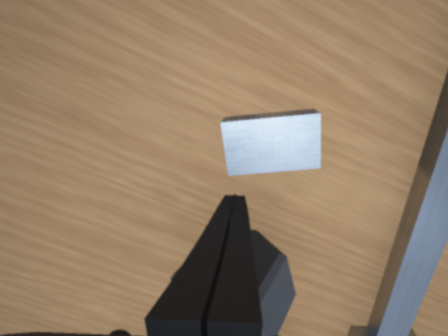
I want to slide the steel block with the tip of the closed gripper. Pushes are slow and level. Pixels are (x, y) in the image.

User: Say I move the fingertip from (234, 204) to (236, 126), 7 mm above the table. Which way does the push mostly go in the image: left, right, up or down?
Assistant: up

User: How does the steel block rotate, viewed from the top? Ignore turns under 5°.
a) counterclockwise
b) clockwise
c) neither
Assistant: b
